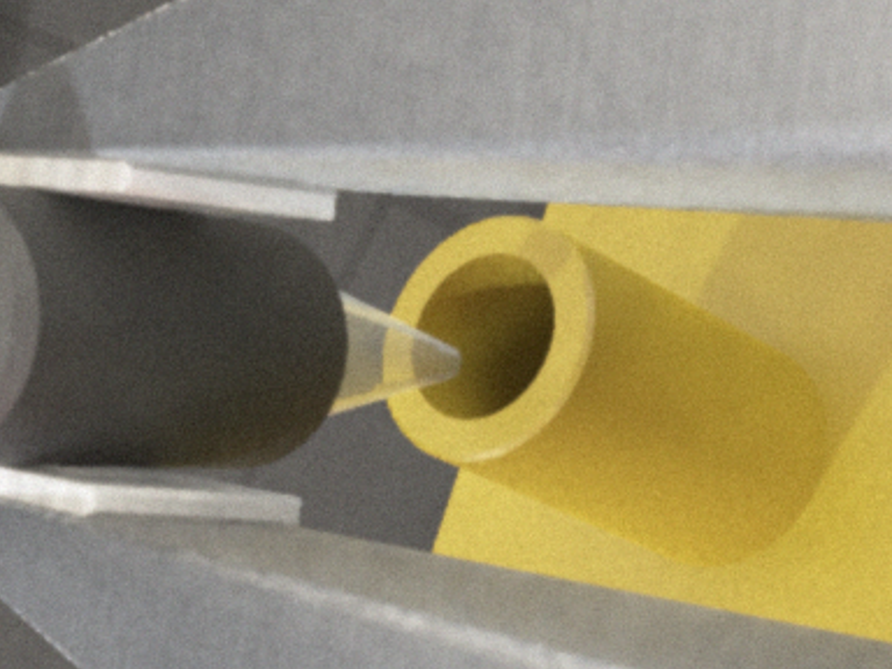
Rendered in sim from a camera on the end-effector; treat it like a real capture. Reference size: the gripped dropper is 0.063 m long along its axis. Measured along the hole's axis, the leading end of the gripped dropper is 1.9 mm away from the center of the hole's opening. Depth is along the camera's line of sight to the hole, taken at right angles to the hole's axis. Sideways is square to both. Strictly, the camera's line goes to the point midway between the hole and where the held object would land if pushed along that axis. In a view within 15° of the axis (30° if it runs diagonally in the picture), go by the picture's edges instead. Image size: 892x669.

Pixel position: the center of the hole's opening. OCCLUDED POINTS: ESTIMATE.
(481, 336)
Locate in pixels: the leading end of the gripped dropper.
(446, 362)
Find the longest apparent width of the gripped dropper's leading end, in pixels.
33 px
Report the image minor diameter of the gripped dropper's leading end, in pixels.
29 px
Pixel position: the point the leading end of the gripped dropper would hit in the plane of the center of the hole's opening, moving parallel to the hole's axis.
(462, 369)
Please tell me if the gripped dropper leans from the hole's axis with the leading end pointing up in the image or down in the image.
up
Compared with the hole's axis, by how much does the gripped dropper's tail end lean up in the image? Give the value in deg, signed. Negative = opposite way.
-9
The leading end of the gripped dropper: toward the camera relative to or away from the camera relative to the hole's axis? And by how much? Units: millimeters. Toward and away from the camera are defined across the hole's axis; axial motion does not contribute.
0 mm
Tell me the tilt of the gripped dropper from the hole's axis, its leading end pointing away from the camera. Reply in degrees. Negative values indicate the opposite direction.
16
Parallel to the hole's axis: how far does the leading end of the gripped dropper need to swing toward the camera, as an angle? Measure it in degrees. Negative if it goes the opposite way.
16
